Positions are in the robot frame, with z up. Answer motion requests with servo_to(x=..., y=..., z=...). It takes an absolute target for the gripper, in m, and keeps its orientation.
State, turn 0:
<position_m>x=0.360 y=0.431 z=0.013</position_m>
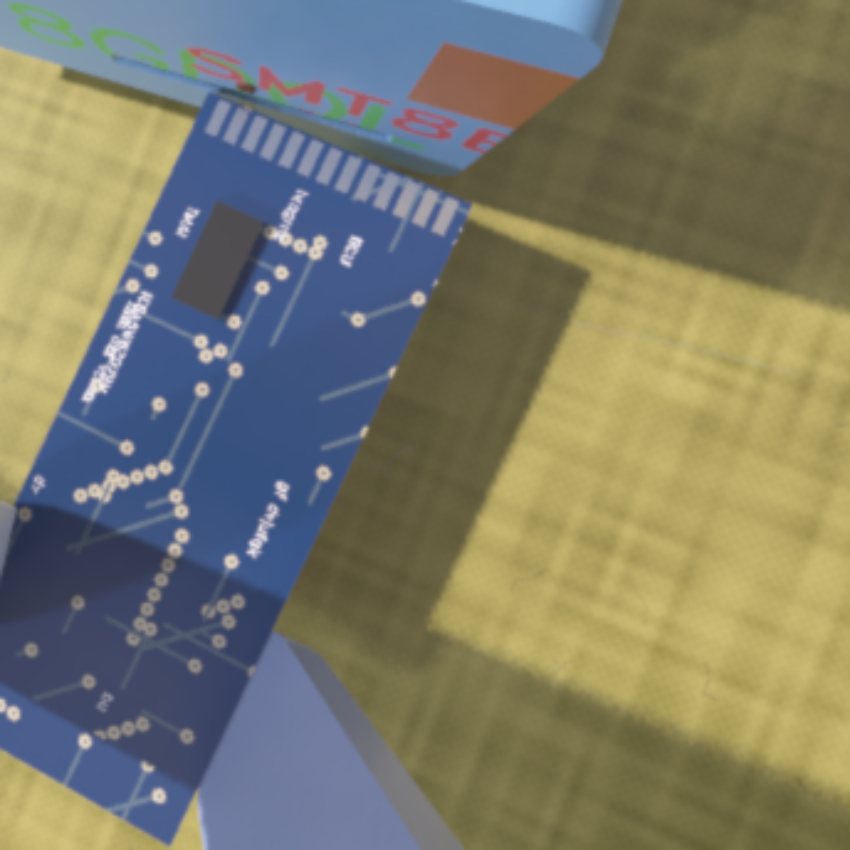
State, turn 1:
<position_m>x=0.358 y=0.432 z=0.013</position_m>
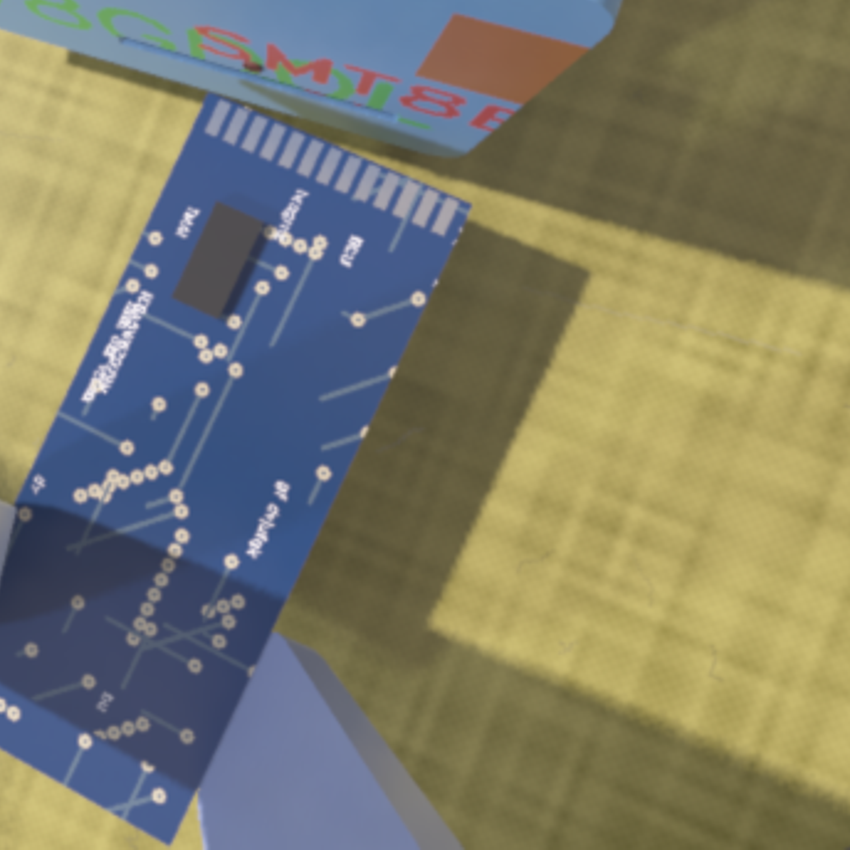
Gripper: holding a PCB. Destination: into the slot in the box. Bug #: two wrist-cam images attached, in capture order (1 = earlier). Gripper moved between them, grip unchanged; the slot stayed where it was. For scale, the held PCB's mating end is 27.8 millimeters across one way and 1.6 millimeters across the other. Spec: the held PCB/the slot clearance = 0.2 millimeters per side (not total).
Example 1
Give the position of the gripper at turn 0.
x=0.360 y=0.431 z=0.013
